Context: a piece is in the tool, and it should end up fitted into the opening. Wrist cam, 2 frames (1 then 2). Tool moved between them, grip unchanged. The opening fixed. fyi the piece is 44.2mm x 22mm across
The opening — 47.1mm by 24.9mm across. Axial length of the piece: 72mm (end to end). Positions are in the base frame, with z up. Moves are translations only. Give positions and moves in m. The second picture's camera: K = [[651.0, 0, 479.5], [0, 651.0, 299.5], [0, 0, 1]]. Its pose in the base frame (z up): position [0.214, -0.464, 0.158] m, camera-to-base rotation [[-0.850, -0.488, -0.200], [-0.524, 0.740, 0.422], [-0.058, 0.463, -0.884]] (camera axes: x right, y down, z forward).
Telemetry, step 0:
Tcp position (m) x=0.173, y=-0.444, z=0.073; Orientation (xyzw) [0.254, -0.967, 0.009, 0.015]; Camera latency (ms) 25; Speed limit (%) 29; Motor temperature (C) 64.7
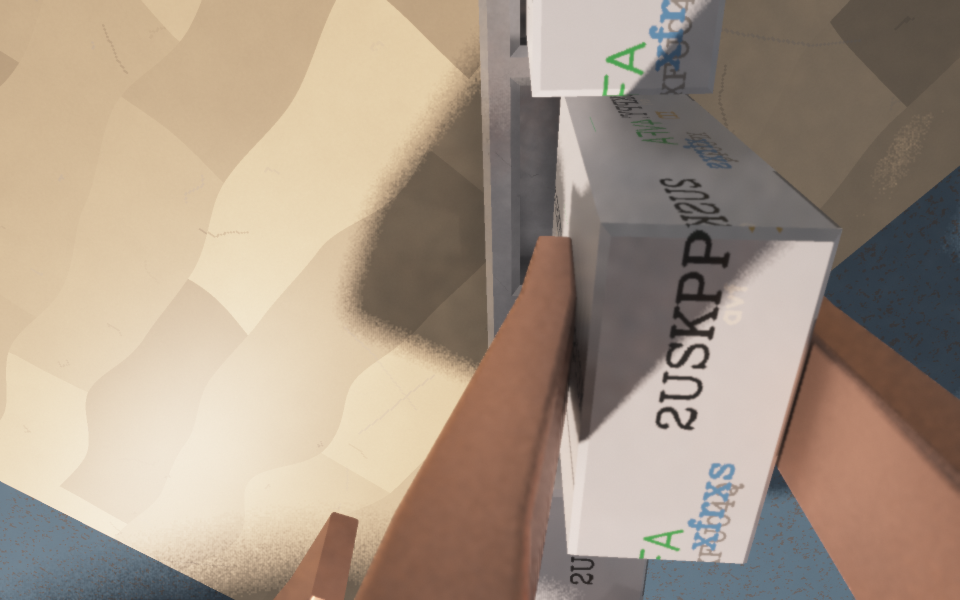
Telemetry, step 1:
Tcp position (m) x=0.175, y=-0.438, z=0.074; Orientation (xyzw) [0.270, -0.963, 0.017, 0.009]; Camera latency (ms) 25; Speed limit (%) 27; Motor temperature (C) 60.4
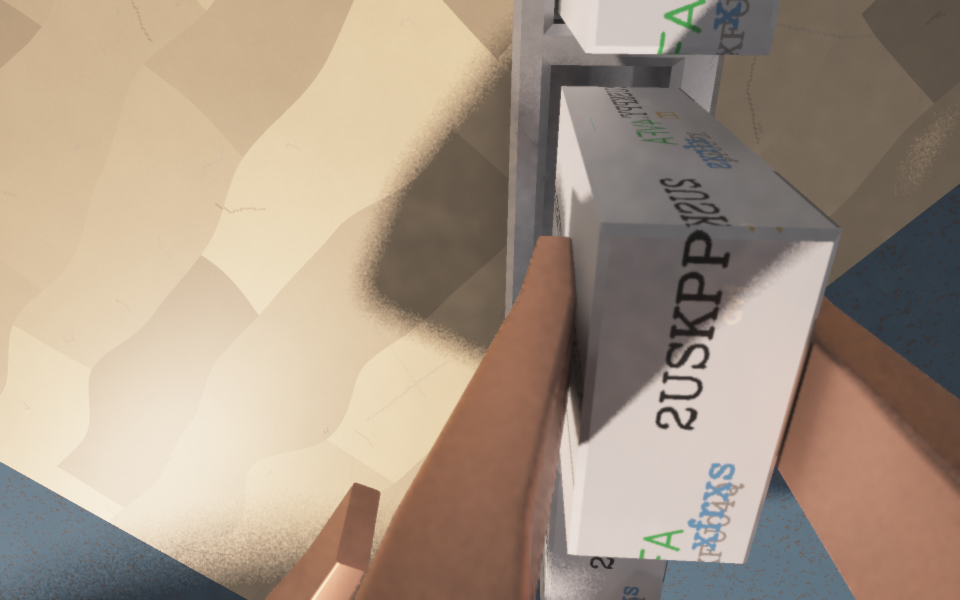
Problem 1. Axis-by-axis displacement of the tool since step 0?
x=0.002, y=0.006, z=0.001
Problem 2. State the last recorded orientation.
[0.270, -0.963, 0.017, 0.009]
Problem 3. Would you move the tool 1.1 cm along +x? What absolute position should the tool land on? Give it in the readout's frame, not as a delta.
x=0.186, y=-0.438, z=0.074
